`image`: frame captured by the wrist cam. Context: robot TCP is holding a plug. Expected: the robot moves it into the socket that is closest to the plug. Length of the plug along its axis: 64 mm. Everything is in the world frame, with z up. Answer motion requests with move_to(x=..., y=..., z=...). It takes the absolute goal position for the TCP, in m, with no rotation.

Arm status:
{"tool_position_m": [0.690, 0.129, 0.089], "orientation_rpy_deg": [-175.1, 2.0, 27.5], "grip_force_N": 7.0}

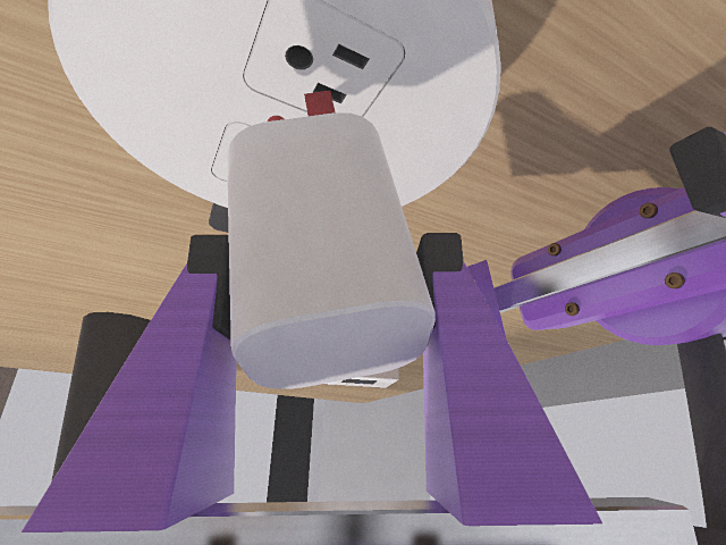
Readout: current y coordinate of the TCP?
0.129 m
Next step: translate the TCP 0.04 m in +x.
move_to(x=0.730, y=0.129, z=0.089)
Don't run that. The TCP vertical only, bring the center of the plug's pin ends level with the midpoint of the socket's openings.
move_to(x=0.690, y=0.129, z=0.078)
